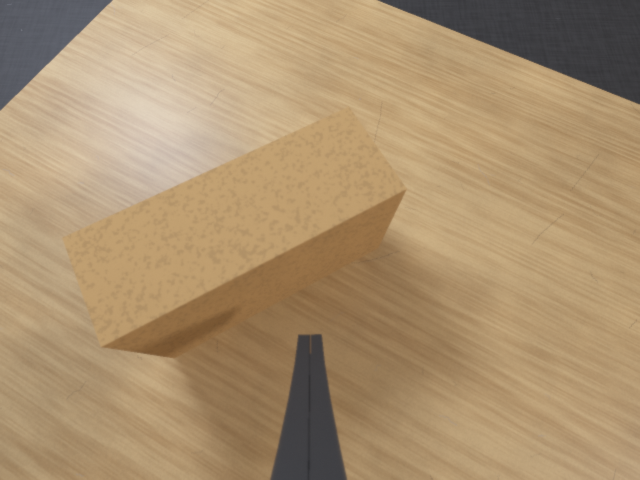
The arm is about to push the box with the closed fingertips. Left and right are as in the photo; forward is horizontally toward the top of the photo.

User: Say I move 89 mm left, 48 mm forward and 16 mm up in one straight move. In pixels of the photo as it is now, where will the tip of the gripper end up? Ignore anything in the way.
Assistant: (10, 171)

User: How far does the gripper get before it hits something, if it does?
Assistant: About 27 mm

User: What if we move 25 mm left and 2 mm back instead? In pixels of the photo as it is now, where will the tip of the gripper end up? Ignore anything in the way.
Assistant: (226, 350)
